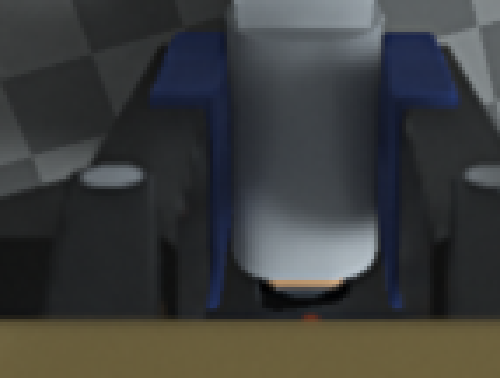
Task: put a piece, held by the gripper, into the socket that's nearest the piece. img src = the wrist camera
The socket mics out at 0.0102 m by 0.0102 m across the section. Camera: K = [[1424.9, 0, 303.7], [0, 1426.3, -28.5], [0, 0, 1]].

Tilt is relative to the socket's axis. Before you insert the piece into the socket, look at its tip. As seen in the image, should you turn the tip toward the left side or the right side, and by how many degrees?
The right side, 3 degrees
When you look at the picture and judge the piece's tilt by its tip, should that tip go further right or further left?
The tip should go further right.
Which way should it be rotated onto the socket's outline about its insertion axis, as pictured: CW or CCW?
CCW
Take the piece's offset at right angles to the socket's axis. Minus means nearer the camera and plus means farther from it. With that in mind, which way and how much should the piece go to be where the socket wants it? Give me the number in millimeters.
+1.9 mm
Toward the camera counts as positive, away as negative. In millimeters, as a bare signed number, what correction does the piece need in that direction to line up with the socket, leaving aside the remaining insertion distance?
-1.9
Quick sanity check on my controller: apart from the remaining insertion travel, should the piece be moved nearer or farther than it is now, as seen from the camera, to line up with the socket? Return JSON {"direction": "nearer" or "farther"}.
{"direction": "farther"}
